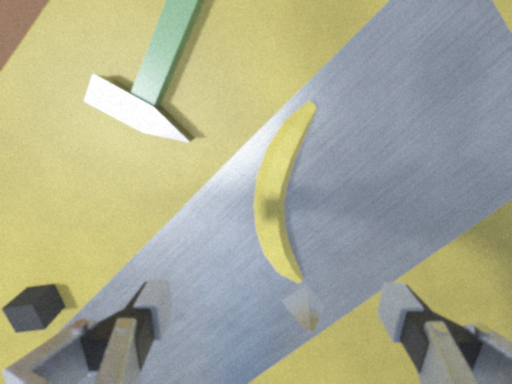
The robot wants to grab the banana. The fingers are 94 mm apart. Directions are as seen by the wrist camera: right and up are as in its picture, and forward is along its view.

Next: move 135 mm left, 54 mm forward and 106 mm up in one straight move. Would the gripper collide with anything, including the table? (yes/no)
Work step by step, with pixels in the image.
Path of the gripper's tip: (275, 297) to (62, 101)
Height above the table: 126 mm to 39 mm
Nothing is in the way.
Answer: no

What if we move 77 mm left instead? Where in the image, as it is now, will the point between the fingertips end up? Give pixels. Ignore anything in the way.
(104, 297)

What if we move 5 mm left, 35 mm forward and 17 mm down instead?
(262, 304)

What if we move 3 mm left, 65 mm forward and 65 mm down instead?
(264, 355)

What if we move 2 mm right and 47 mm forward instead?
(273, 268)
